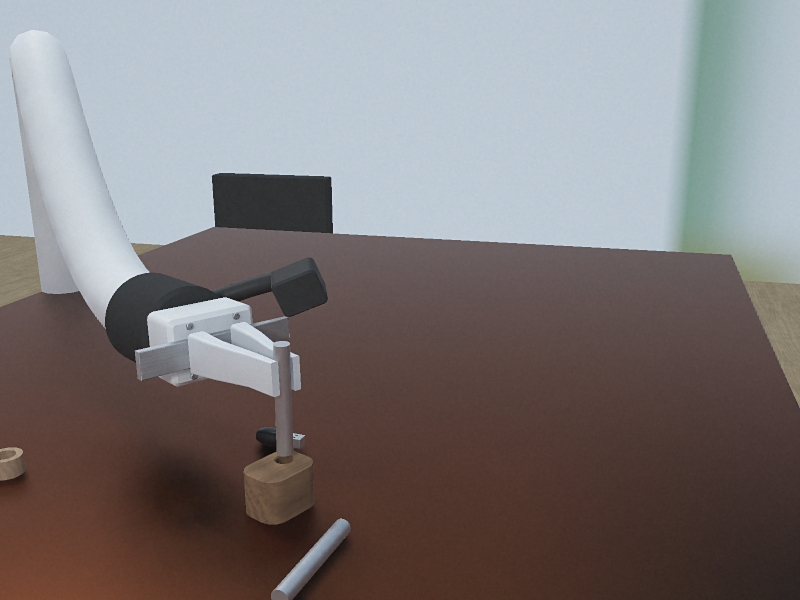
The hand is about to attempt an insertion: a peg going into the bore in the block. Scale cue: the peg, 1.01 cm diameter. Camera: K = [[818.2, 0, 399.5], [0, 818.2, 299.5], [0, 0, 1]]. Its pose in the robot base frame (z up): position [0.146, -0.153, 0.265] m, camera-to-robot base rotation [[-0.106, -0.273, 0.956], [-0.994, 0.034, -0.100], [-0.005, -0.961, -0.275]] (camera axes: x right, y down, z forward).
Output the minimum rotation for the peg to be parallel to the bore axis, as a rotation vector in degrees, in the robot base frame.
[-1, 2, 0]
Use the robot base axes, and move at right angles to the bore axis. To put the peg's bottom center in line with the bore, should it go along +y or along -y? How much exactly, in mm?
+y, 0.6 mm
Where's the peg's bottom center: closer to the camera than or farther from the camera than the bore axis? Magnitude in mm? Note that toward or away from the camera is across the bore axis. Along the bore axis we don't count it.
farther, 1.4 mm
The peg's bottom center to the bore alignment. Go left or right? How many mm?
left, 0.7 mm
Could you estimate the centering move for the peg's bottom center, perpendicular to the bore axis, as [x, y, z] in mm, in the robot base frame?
[-1.4, 0.6, 0.0]
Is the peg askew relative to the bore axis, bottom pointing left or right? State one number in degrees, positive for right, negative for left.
-1
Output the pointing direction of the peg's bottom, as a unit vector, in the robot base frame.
[0.03, 0.01, -1.00]
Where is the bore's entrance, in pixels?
(284, 459)
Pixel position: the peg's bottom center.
(285, 452)
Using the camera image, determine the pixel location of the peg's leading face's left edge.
(276, 453)
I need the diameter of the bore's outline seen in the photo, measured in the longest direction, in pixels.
18 px
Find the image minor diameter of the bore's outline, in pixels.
8 px
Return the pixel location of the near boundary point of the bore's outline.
(284, 463)
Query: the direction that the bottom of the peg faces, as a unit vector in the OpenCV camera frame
[-0.01, 0.95, 0.30]
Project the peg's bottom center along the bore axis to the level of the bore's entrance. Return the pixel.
(285, 458)
